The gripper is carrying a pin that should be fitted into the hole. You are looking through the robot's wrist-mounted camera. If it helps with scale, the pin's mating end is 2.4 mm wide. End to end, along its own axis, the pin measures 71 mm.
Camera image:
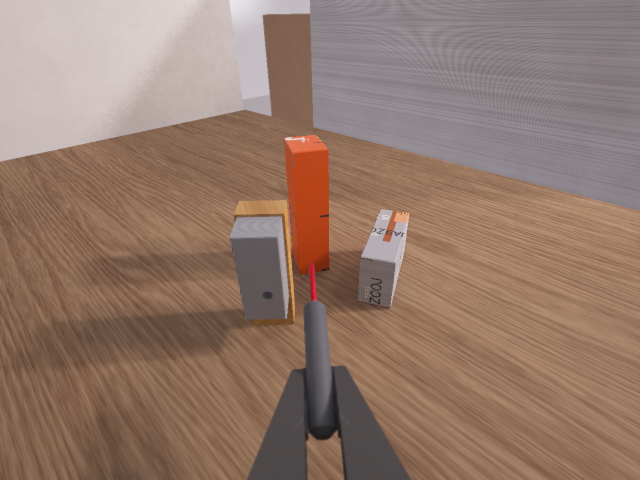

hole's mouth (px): [267, 295]
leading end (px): [311, 260]
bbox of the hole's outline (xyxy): [262, 291, 272, 299]
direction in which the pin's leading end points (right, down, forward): [-0.07, -0.70, 0.71]
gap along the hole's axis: 0.3 cm
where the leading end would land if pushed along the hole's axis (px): [311, 256]
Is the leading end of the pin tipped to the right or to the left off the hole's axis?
left
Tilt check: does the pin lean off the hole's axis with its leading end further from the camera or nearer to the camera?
nearer
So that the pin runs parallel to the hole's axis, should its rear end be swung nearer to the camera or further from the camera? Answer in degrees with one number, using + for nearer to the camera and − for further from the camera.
10
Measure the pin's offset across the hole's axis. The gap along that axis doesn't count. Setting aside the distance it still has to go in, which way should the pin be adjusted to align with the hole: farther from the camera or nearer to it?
Farther
